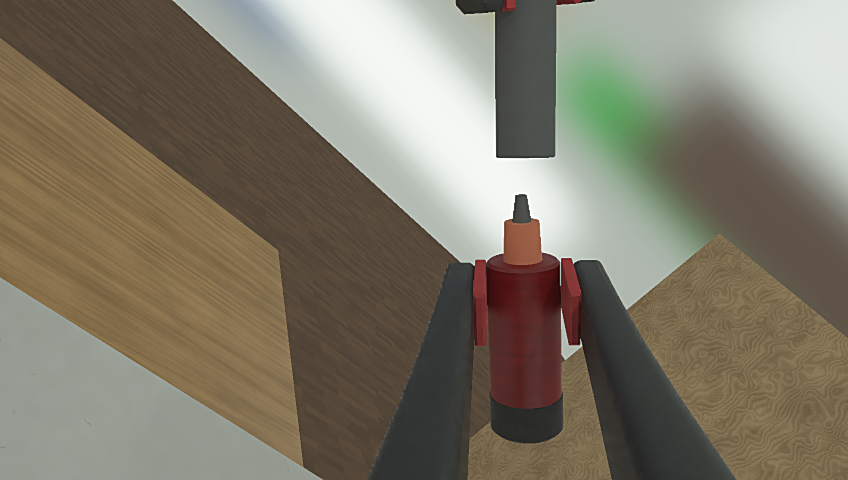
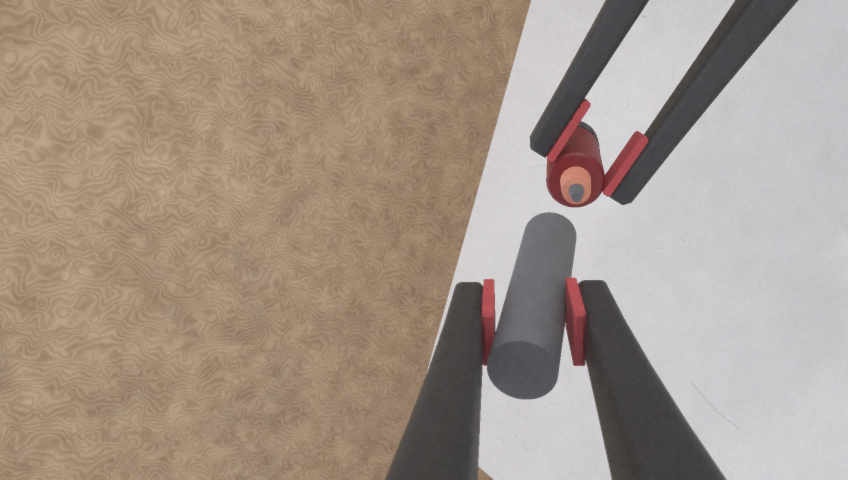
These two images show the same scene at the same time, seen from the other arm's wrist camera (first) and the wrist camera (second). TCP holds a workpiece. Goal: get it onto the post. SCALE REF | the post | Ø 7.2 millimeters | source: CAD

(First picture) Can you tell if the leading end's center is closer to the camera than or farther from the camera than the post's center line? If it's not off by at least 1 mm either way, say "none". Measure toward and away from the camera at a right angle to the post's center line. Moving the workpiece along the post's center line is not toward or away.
Farther
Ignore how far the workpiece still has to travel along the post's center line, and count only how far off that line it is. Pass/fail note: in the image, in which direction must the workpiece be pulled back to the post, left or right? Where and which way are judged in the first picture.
Left
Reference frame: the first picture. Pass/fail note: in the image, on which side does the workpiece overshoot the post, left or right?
Right
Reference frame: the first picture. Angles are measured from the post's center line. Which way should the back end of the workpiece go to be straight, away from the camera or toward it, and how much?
Toward the camera, 6.1 degrees.
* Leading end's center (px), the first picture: x=525, y=157
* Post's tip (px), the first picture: x=521, y=195
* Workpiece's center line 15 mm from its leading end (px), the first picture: x=525, y=77
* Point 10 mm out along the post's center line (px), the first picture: x=519, y=139
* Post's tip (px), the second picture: x=577, y=197
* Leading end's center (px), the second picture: x=550, y=235
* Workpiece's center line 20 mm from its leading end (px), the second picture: x=540, y=280
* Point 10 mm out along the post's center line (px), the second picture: x=578, y=213
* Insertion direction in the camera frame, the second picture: [0.17, -0.38, 0.91]
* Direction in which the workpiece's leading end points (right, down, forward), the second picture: [0.24, -0.44, 0.86]
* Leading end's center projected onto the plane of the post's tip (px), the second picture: x=550, y=226
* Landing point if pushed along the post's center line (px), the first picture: x=525, y=186
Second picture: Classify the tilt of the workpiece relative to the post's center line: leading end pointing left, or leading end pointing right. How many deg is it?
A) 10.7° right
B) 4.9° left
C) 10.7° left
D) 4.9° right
D
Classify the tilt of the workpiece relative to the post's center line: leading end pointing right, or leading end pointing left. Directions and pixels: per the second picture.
Right
